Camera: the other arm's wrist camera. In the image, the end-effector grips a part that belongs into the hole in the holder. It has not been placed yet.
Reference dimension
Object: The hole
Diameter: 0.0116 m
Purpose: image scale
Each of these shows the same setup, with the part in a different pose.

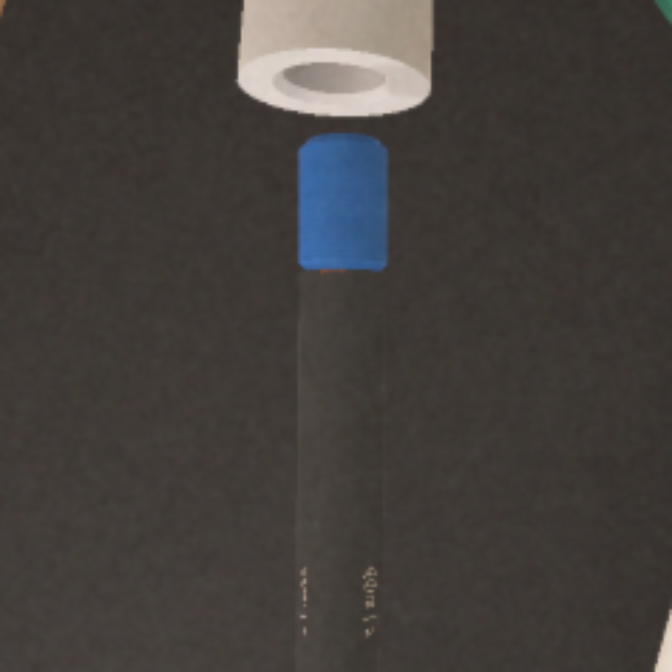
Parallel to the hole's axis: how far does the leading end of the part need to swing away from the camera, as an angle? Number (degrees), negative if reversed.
4
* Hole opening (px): [333, 85]

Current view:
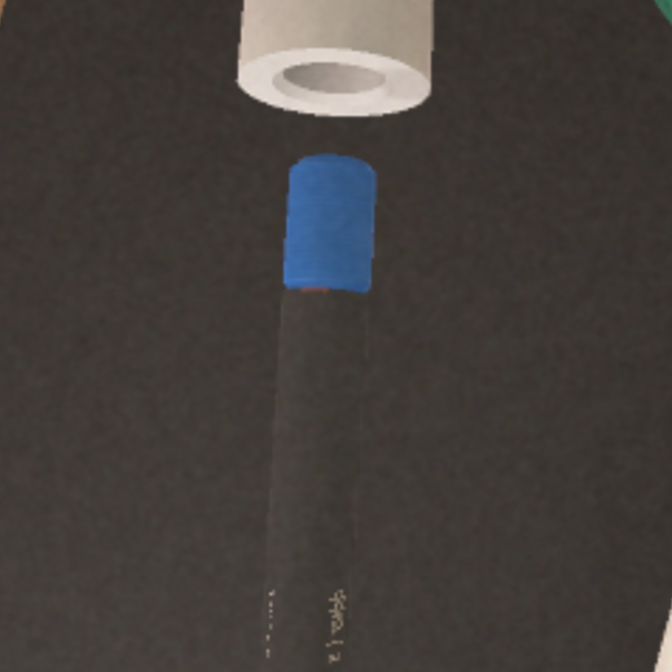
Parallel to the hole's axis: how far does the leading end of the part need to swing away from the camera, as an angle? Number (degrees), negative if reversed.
0
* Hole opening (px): [333, 85]

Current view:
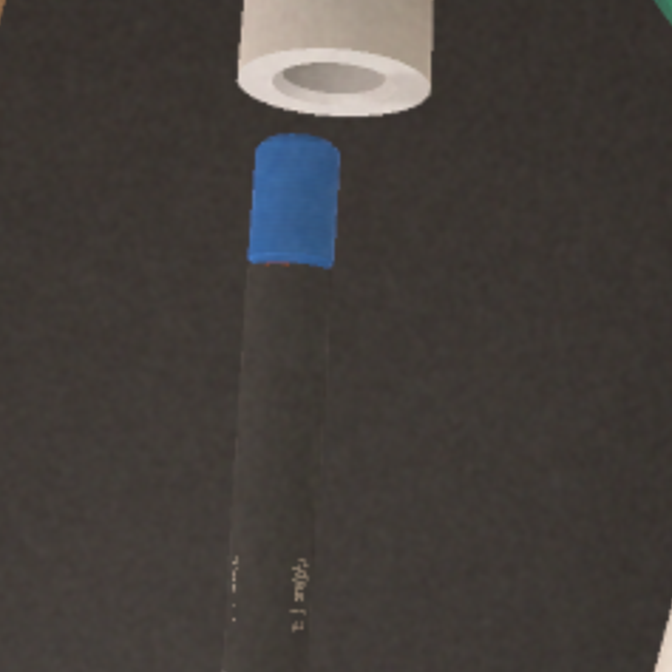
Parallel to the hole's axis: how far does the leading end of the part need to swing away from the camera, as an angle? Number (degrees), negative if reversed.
0
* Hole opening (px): [333, 85]

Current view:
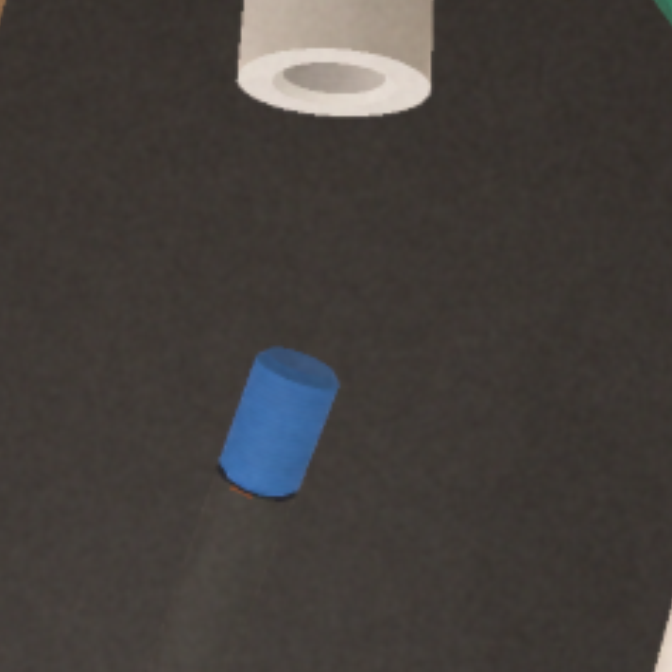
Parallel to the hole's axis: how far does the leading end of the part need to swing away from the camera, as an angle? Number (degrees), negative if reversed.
19
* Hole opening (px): [333, 85]

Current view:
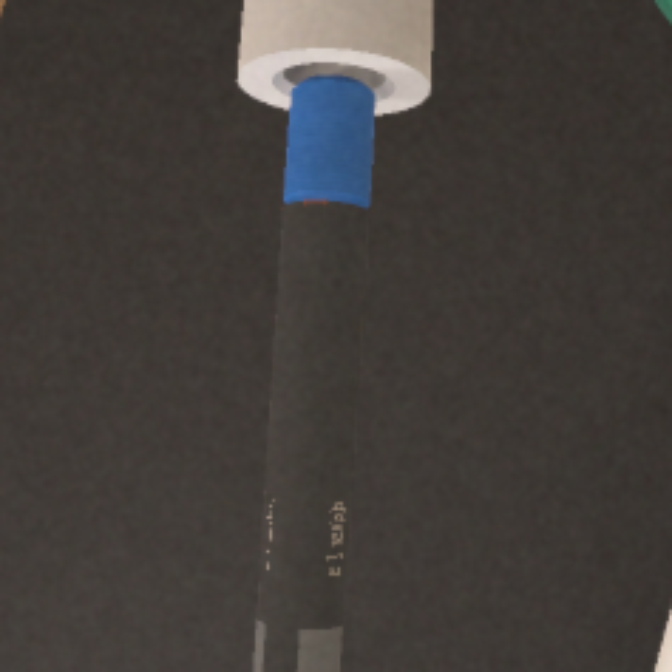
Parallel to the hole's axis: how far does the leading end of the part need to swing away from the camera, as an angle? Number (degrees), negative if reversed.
0
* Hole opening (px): [333, 85]

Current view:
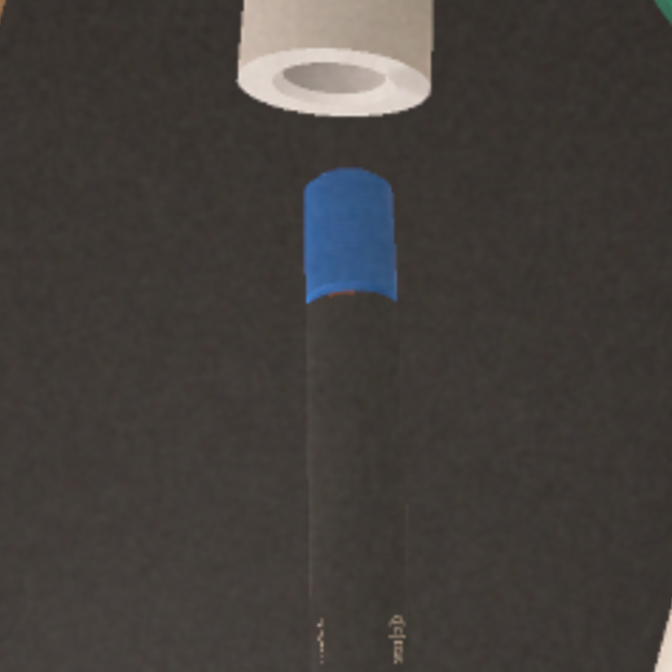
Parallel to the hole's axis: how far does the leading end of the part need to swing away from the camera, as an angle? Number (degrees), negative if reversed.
-15
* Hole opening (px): [333, 85]

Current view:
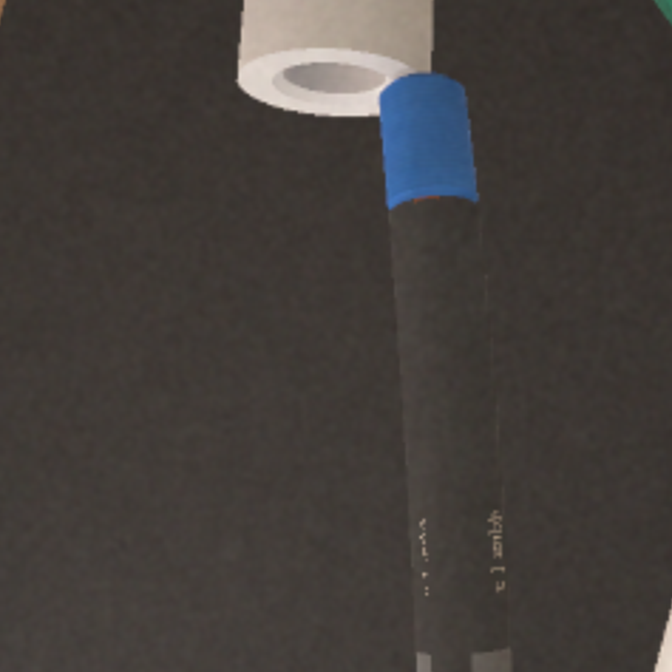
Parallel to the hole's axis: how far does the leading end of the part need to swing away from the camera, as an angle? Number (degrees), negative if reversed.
-7
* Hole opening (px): [333, 85]

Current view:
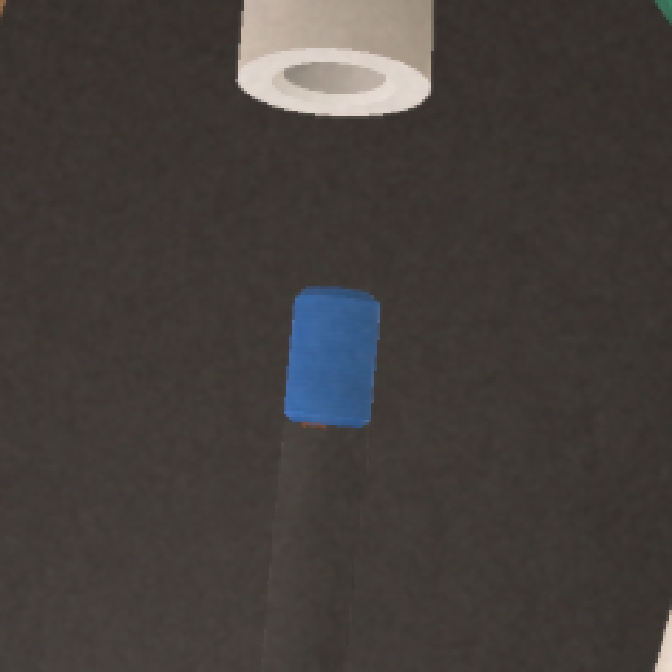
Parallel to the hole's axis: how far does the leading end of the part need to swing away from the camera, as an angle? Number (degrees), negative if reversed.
0
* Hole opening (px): [333, 85]
